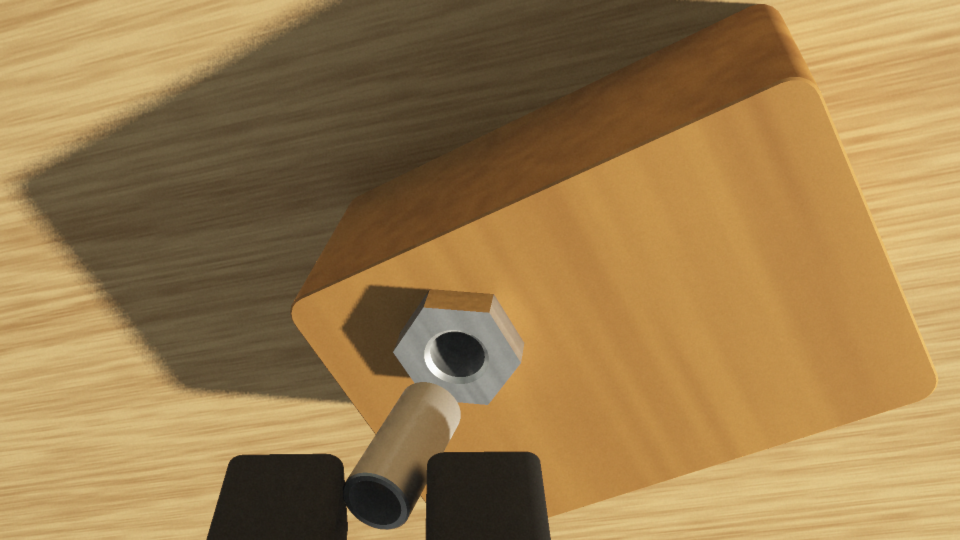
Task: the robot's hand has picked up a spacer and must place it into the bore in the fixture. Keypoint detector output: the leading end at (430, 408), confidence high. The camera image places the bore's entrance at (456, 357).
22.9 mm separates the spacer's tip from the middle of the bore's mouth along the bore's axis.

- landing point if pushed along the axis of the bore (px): (463, 293)

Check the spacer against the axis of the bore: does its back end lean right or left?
left

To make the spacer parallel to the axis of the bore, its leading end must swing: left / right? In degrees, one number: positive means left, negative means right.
10
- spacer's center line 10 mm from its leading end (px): (394, 470)
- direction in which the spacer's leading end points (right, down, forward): [0.30, -0.46, 0.83]

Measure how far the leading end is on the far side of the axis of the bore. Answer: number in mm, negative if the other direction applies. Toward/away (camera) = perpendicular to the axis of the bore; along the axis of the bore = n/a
-10

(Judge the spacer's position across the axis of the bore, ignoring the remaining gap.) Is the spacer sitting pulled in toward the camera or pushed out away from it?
Pulled in toward the camera, 10 mm.
